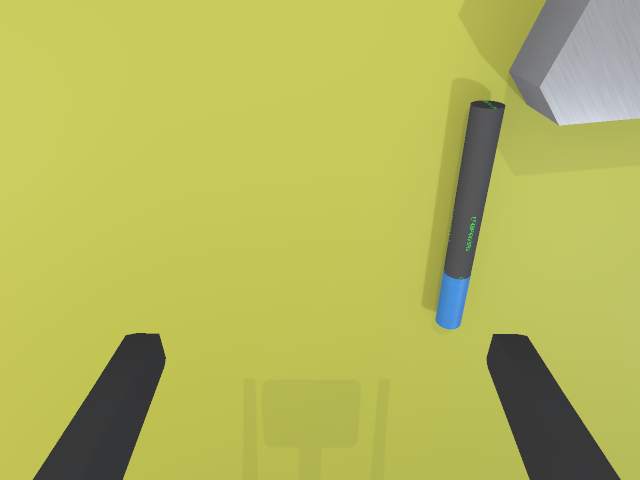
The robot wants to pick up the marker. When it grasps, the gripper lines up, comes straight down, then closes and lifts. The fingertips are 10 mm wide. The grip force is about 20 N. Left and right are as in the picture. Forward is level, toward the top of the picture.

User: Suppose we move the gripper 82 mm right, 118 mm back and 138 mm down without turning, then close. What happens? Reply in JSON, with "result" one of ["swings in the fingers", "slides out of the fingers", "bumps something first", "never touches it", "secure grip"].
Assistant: {"result": "secure grip"}
